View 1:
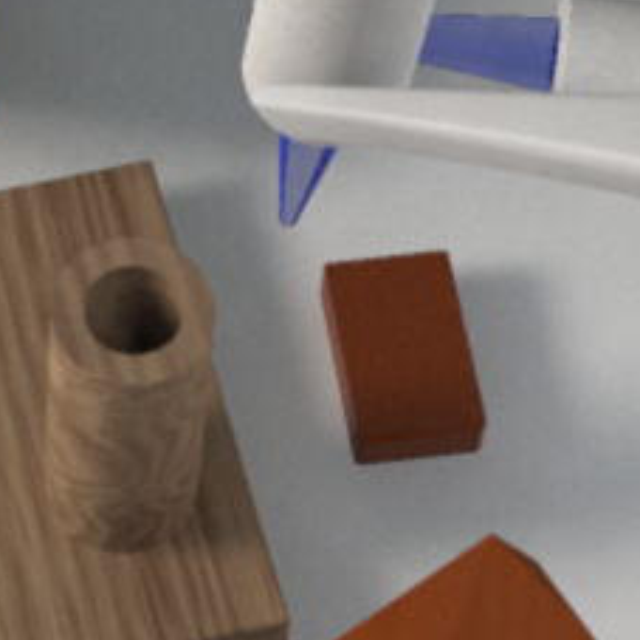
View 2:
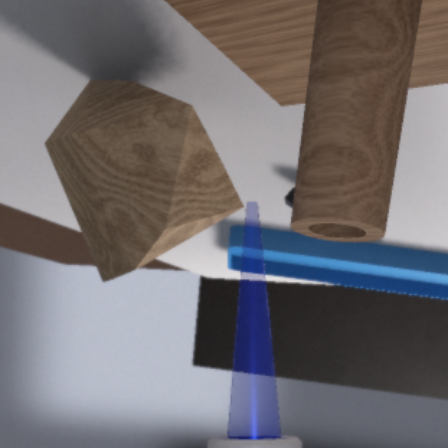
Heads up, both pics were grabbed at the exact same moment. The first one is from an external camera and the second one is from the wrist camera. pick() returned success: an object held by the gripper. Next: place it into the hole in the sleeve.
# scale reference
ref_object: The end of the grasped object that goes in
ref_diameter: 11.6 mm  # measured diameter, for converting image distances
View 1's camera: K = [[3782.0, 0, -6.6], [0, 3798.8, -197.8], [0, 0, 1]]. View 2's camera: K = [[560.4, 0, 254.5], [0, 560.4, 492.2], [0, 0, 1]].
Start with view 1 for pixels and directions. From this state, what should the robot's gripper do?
Swing the object's tail end 2° left and 8° farther from the camera, pivoting on its tip. Move the object 19.1 mm left and 15.9 mm closer to the camera. Then push it straight in.
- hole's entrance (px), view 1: [133, 310]
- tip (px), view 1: [288, 219]
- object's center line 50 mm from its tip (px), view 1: [327, 63]
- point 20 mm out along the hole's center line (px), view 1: [138, 233]
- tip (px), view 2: [252, 203]
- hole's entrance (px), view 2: [337, 231]
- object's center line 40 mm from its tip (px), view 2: [254, 404]
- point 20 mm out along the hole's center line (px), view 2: [324, 321]
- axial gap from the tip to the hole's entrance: 0.3 mm
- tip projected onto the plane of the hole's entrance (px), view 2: [252, 201]
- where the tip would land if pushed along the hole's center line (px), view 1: [287, 220]
